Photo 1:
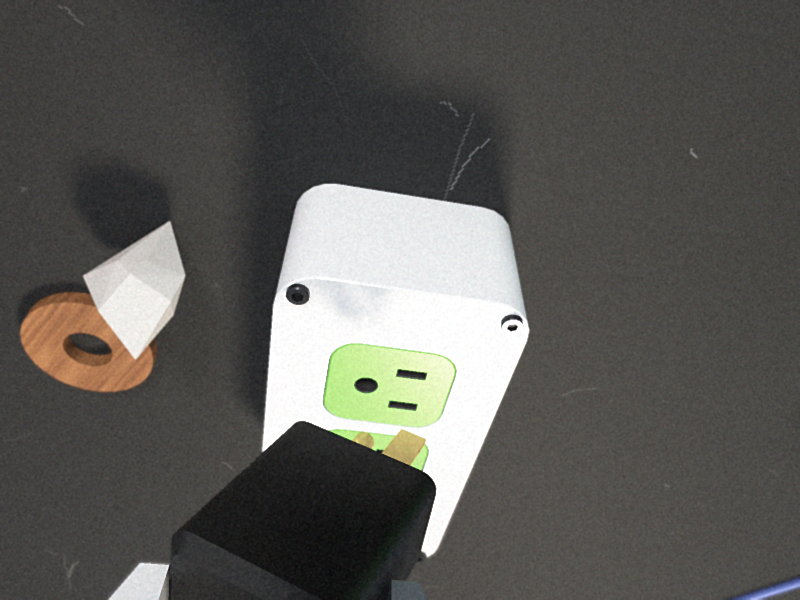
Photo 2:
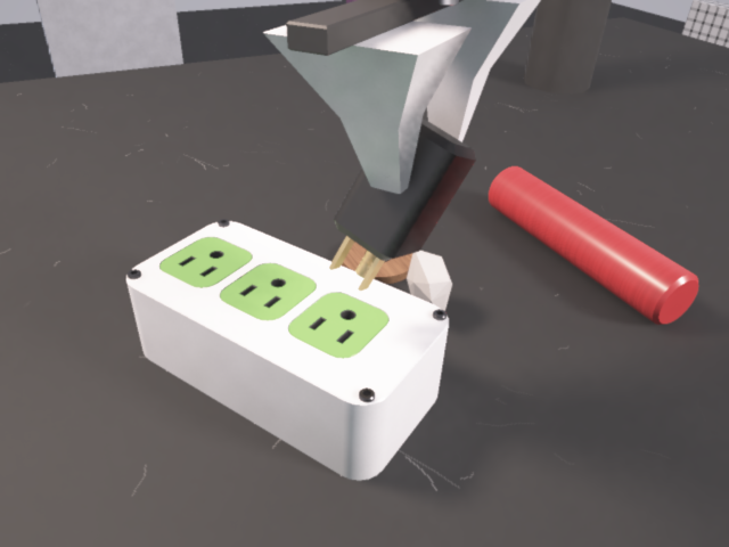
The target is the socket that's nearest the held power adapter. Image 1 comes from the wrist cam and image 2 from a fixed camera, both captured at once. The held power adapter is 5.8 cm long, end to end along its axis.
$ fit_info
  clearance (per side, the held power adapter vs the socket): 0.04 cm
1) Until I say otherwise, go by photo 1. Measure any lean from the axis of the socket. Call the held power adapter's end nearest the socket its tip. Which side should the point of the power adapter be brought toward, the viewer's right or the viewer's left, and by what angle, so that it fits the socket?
The viewer's left, 22.9°
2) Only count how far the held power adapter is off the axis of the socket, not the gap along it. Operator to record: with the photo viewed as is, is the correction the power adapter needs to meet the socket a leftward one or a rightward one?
Leftward
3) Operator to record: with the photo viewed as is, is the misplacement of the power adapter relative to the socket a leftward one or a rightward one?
Rightward
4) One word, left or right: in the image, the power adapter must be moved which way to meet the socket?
left
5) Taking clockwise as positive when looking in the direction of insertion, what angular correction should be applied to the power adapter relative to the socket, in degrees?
3.2°
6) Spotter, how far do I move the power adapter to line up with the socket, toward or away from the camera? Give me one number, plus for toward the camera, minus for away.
-5.7 mm
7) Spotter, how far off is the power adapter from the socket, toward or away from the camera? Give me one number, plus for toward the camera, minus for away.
+5.7 mm
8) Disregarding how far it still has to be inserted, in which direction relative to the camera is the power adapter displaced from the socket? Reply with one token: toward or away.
toward
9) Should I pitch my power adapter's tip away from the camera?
No.
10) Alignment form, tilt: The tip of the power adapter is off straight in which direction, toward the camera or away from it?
The tip is off straight by 20.2° away from the camera.
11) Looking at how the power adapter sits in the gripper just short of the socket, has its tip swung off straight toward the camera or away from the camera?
Its tip has swung 20.2° away from the camera.
